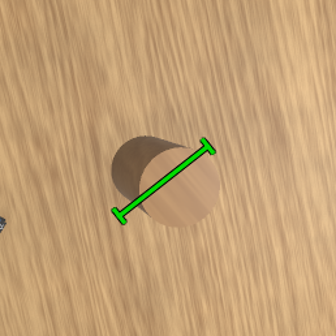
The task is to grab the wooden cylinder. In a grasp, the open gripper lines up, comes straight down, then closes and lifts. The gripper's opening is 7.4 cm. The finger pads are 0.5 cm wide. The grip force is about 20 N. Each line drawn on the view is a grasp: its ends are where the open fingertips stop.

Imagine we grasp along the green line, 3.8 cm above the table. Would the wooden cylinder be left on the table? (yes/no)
no
